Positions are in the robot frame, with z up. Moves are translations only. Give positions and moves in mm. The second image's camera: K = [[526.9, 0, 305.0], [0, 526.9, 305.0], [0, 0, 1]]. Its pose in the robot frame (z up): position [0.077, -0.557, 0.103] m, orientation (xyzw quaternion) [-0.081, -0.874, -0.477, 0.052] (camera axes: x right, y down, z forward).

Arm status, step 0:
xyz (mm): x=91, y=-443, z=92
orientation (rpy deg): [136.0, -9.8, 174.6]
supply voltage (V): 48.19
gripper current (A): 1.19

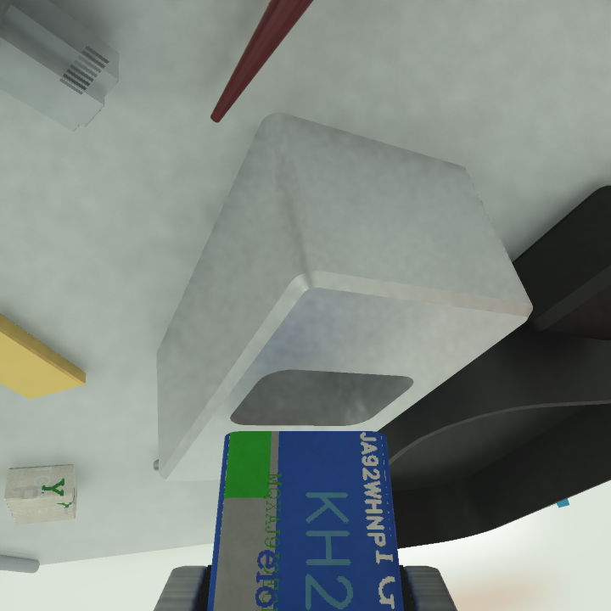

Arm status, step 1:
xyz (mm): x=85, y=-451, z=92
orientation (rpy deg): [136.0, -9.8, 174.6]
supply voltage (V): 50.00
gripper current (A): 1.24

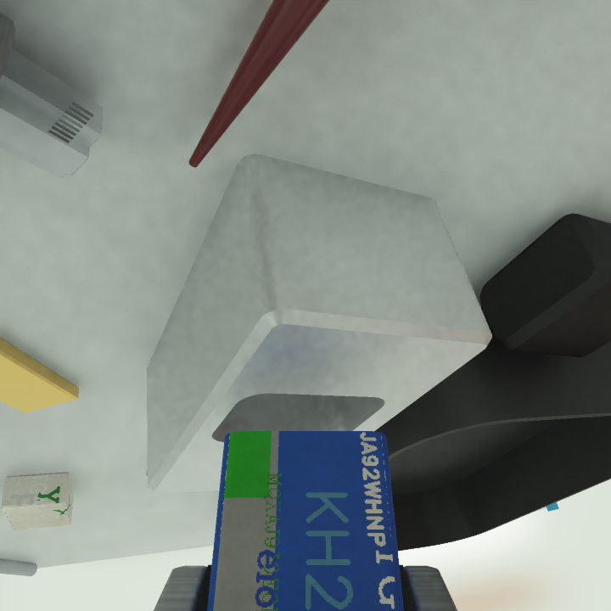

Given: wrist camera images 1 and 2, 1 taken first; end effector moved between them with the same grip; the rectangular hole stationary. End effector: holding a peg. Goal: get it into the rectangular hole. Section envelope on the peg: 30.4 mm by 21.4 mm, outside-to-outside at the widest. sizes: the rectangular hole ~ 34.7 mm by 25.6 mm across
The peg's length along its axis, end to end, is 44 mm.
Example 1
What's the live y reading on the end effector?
-451
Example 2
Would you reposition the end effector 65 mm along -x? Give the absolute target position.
x=20, y=-451, z=92
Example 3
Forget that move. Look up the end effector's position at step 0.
x=91, y=-443, z=92
